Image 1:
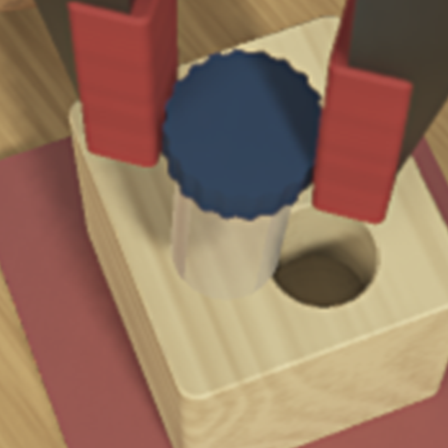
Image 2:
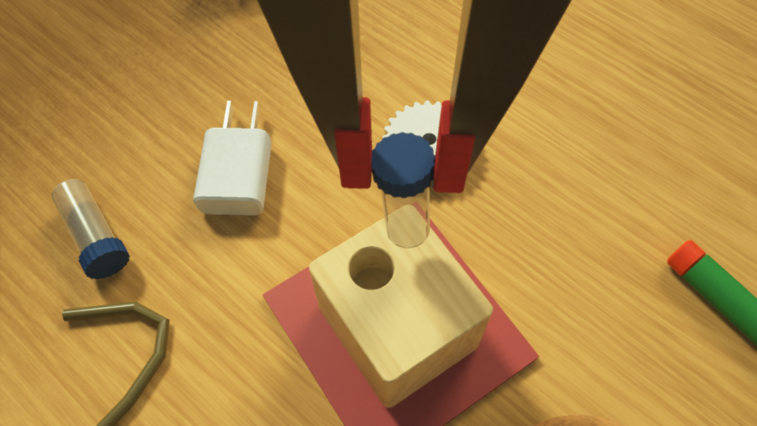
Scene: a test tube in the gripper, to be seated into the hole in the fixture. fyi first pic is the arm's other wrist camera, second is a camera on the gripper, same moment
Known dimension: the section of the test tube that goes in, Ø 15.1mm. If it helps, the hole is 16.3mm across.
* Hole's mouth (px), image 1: (322, 254)
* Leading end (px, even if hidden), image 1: (224, 250)
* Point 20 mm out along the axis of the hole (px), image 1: (330, 195)
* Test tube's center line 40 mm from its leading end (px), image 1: (243, 133)
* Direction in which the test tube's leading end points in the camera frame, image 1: [-0.03, 0.34, 0.94]
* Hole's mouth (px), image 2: (371, 268)
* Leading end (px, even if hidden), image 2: (408, 230)
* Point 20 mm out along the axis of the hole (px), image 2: (370, 244)
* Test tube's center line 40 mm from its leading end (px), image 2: (403, 164)
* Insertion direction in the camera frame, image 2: [0.01, 0.46, 0.89]
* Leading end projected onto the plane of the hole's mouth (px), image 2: (407, 246)
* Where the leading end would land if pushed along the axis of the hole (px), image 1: (224, 288)
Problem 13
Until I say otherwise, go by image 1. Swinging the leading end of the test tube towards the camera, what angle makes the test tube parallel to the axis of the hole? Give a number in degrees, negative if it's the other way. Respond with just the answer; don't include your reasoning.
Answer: 3.8
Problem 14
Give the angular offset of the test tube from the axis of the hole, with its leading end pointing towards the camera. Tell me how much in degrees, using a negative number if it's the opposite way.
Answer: -3.8
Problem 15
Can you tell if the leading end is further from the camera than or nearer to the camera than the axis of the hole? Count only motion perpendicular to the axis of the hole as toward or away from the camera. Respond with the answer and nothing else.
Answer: Nearer
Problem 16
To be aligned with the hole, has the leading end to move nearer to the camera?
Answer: No
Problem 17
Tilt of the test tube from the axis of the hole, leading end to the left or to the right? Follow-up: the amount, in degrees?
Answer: Left, 3.3°
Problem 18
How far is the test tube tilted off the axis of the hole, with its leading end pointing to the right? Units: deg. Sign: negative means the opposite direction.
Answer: -3.3
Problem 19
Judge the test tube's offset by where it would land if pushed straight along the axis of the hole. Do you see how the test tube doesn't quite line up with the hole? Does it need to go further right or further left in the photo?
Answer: It needs to go further right.
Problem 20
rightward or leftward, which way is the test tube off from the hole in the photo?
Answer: leftward
